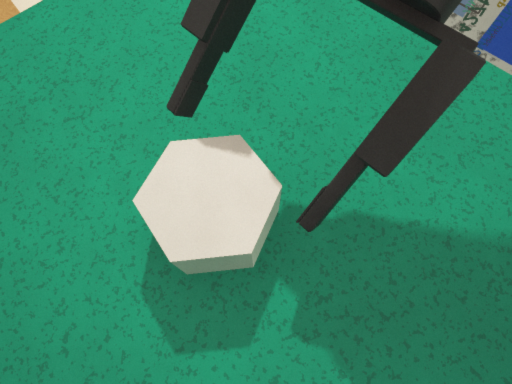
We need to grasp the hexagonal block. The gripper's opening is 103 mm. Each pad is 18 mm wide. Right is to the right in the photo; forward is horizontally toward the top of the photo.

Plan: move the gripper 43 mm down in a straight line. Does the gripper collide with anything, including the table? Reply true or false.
true
